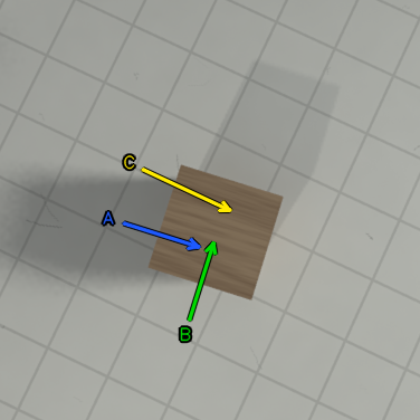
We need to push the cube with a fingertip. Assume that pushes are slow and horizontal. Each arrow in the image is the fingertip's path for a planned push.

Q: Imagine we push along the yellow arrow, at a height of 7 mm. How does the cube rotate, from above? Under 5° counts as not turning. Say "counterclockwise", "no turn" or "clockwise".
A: clockwise
